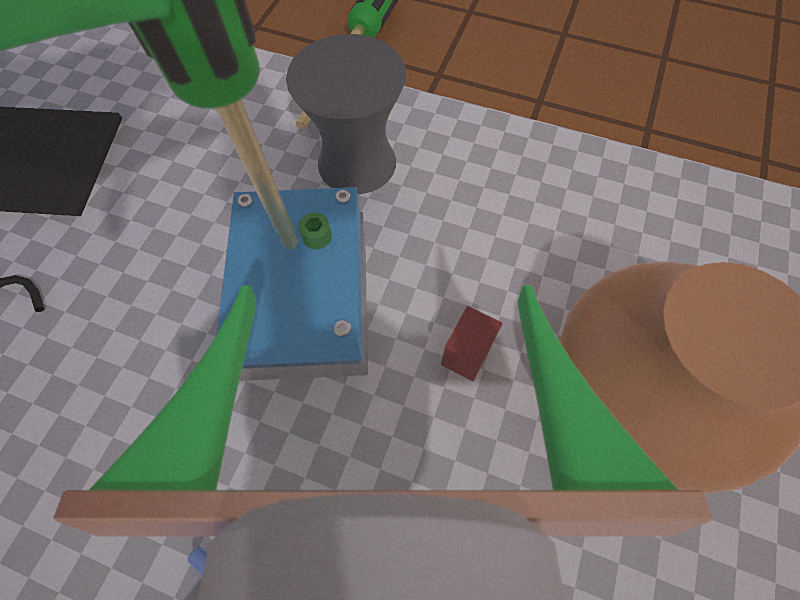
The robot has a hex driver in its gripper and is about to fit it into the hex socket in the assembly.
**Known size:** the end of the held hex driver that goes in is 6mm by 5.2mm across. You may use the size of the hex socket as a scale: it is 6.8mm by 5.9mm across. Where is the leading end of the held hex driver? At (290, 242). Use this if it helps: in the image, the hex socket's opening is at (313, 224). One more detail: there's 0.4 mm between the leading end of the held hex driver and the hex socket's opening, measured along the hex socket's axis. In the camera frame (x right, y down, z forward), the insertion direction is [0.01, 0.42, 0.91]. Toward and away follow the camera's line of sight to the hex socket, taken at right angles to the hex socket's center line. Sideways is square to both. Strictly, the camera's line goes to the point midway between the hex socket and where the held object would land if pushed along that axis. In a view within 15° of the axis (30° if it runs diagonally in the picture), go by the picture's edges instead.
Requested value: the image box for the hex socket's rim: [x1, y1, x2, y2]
[305, 217, 322, 231]

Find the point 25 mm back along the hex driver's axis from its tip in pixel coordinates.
(275, 208)

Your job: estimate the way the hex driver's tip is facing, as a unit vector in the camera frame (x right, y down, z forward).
[-0.01, 0.31, 0.95]

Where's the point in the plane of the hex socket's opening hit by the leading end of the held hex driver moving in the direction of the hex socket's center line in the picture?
(290, 243)

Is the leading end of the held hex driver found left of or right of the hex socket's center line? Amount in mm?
10.1 mm left

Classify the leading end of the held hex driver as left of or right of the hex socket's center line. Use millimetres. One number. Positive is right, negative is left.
-10.1

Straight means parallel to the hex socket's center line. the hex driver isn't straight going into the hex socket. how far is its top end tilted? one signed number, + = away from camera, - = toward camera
-6°

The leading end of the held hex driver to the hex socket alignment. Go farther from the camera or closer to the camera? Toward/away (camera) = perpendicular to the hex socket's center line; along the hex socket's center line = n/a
Farther
